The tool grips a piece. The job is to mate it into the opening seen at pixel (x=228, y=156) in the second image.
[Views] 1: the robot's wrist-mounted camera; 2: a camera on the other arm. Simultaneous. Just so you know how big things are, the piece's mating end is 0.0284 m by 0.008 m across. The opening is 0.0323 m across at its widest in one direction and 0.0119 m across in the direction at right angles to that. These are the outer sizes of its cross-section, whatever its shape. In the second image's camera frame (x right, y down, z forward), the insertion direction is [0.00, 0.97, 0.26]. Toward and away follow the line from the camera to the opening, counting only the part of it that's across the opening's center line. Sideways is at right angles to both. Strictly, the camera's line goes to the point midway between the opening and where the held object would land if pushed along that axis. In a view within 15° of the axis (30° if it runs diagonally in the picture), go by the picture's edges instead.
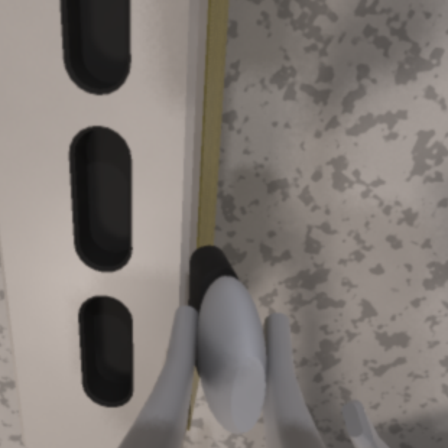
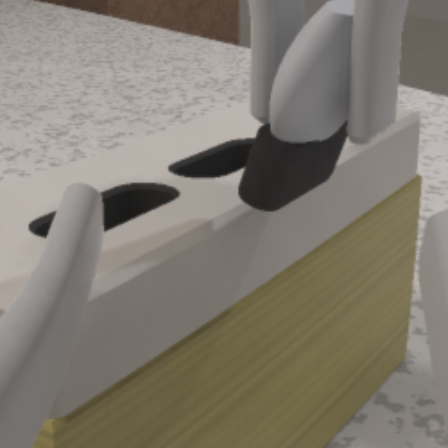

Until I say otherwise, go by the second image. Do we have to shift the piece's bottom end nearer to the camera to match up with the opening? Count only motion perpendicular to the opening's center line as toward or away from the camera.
no

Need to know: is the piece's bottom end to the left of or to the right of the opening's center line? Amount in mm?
11.3 mm right

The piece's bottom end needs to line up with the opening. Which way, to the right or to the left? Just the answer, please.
left

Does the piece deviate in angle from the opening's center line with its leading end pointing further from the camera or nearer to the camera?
further

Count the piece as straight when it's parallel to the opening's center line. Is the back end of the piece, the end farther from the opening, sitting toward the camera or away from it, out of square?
Toward the camera

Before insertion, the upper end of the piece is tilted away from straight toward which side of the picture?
Right

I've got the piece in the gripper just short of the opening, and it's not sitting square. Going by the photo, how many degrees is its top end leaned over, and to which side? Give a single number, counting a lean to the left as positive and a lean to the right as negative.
-17°

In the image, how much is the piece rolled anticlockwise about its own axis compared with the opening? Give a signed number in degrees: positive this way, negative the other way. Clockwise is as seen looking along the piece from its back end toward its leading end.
+1

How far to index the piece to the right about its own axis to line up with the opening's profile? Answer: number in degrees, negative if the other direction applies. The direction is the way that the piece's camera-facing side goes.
-1

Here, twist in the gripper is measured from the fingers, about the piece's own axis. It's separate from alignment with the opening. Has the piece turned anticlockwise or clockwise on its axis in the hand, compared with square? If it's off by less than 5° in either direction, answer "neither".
neither
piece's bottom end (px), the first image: [204, 299]
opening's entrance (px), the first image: [101, 203]
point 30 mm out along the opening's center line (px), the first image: [56, 261]
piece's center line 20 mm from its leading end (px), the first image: [226, 348]
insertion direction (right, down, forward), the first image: [0.14, -0.45, 0.88]
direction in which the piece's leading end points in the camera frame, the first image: [-0.20, -0.45, 0.87]
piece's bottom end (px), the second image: [286, 184]
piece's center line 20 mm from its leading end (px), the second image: [323, 85]
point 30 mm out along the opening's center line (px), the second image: [230, 15]
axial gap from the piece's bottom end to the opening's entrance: 3.3 mm
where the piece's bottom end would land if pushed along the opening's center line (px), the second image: [285, 202]
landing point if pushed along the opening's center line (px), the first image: [206, 292]
